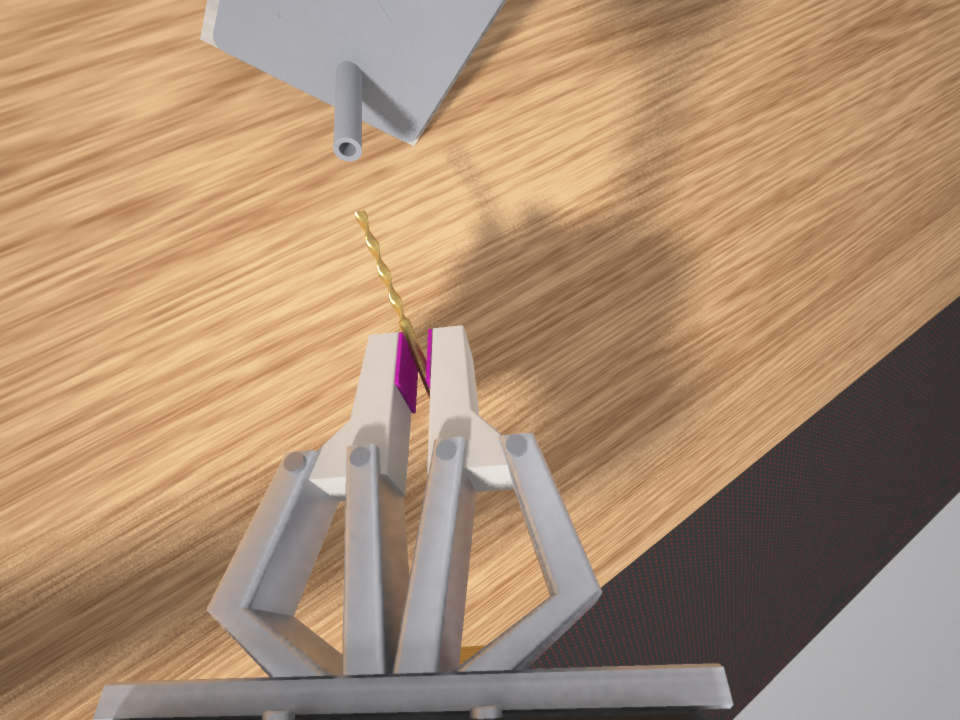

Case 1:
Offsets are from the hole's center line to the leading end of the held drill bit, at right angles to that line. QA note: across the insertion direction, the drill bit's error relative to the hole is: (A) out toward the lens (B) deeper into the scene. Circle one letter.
A

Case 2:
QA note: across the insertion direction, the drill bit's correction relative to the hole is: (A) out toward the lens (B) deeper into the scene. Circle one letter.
B

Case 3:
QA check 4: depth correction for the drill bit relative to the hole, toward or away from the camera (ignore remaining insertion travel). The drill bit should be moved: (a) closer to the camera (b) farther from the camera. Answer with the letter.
b

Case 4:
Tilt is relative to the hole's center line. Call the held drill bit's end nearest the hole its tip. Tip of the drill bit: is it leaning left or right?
Left.

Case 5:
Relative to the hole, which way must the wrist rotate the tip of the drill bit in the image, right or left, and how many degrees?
Right, 23 degrees

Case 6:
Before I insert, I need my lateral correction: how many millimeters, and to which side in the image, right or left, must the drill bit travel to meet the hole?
3.3 mm, left

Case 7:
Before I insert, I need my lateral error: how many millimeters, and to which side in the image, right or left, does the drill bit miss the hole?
3.3 mm, right

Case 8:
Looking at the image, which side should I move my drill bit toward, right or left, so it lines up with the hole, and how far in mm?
Left, 3.3 mm

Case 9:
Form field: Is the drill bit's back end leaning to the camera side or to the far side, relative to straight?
The back end leans 27° to the far side.

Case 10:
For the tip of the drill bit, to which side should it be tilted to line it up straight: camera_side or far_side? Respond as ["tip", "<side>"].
["tip", "far_side"]
